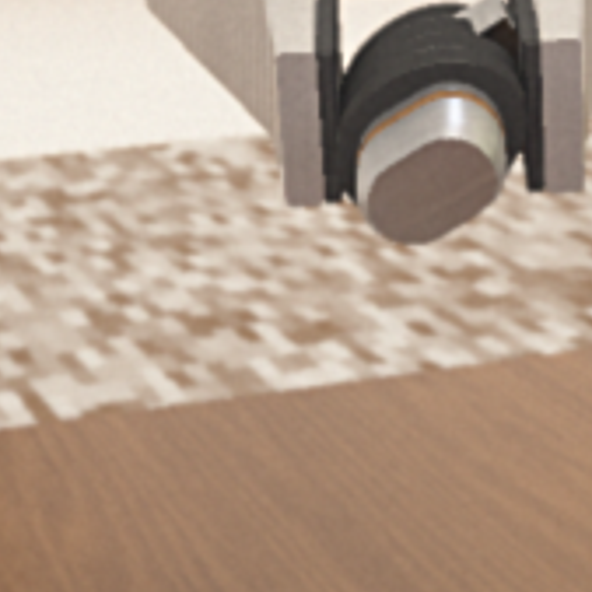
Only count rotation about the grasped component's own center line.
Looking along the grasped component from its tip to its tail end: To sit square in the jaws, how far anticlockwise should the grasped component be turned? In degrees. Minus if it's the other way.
-31

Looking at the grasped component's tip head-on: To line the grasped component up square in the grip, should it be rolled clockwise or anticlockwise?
Clockwise
